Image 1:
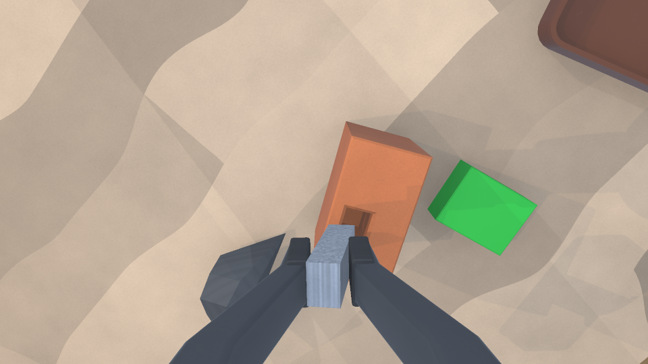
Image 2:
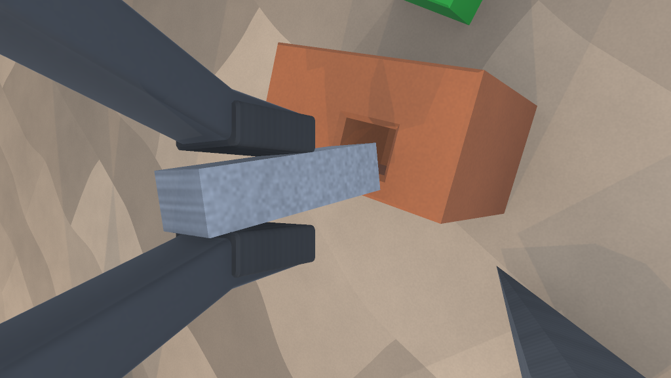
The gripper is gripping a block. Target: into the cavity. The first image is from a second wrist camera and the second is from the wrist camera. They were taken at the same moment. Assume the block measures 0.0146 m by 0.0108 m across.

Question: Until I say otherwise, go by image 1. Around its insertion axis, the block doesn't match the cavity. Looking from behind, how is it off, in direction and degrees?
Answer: Counter-clockwise by 17°

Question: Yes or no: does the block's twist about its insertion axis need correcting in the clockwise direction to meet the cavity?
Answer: Yes

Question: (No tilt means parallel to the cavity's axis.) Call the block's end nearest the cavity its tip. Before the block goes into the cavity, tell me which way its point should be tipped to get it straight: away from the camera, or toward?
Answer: Toward

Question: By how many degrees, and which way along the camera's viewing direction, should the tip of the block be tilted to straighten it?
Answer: 7° toward the camera

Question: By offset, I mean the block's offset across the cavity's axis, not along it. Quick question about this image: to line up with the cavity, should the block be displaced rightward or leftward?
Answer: It should be displaced rightward.

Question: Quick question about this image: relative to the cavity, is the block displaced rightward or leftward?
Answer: It's displaced leftward.

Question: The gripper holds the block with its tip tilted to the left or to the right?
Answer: The tip is tilted to the right.

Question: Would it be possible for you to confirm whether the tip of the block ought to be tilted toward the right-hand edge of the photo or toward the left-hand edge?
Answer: It ought to be tilted toward the left-hand edge.

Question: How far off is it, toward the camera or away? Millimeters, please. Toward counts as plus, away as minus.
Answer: -2.0 mm

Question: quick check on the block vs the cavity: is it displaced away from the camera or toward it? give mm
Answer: away from the camera, 2.0 mm

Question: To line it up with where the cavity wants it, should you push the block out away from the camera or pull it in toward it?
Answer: Pull in
